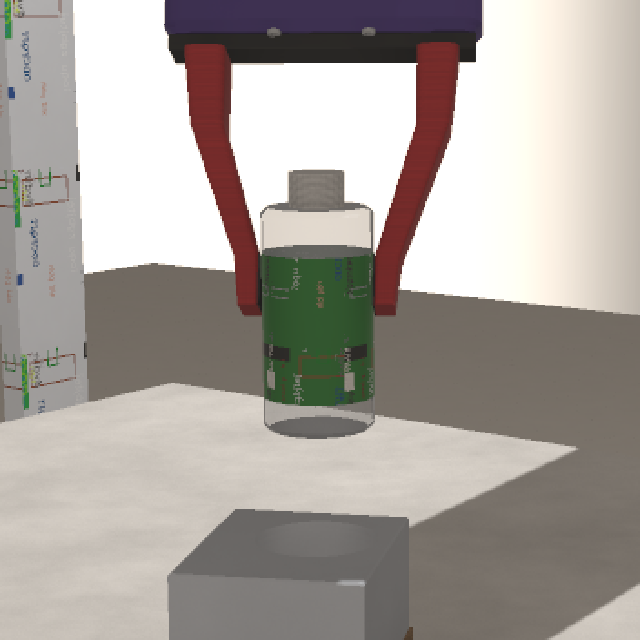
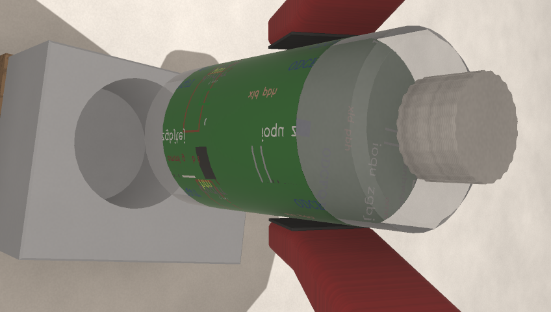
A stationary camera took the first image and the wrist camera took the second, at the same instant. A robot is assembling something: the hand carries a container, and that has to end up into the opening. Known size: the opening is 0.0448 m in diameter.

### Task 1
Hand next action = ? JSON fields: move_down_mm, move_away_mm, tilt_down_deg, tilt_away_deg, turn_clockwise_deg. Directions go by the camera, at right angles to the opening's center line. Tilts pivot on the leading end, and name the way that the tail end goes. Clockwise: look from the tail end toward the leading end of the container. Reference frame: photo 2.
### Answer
{"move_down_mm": 1.4, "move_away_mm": 0.1, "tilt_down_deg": 0, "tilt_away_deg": 0, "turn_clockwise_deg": 0}
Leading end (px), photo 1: (319, 427)
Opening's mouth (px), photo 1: (316, 538)
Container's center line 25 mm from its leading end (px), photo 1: (318, 358)
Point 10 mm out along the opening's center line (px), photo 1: (316, 511)
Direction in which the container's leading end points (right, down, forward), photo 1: [0.00, 0.98, 0.20]
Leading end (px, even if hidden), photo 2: (203, 137)
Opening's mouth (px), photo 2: (138, 143)
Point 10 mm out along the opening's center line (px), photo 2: (152, 143)
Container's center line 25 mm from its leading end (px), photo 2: (255, 135)
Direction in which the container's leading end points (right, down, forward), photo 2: [-0.63, 0.00, 0.77]
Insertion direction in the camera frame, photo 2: [-0.63, -0.01, 0.77]
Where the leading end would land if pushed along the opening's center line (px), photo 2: (138, 139)
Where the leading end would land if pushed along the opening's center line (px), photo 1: (320, 538)
